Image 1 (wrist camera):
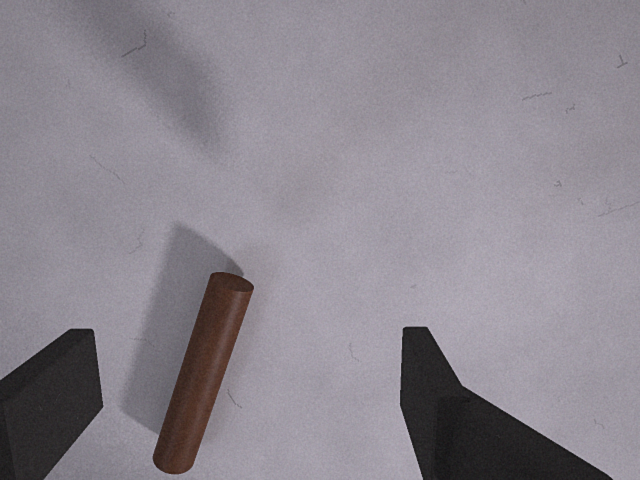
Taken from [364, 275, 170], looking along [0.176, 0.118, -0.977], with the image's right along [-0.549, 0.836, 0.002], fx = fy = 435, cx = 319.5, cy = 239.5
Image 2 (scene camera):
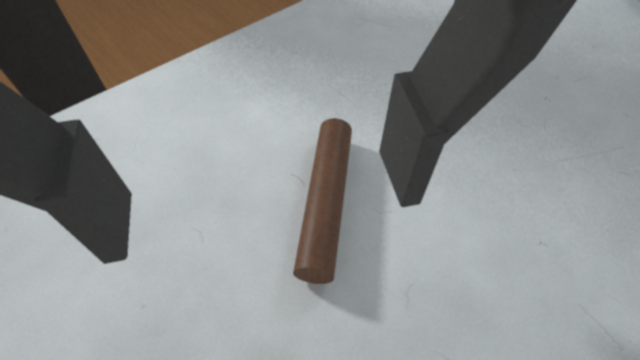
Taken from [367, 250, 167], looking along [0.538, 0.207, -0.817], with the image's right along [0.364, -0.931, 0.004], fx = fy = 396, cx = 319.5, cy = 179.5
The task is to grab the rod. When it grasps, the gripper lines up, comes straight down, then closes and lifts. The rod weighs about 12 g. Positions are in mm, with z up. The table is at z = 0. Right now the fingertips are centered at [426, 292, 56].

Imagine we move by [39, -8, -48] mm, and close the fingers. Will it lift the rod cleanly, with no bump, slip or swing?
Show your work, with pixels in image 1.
Open fingertips: [96, 372] and [307, 371]
Their height above the table: 7 mm
Way in: clear.
The fingers overlap it by 10 mm from their tips.
Width at the pads: 26 mm
Once gripped, the pads press on it head-on.
Weight: about 12 g
Center of mass: [201, 374], 0 mm horizontally from the middle of where it's gripped
The pads can hold that.
Answer: Yes

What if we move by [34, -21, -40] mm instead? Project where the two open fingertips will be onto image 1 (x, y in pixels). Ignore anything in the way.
[62, 358] and [286, 356]

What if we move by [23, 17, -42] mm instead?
[163, 382] and [381, 380]

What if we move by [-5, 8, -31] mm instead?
[170, 326] and [412, 325]

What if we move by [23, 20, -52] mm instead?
[178, 374] and [385, 372]

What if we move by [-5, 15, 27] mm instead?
[110, 447] and [489, 445]
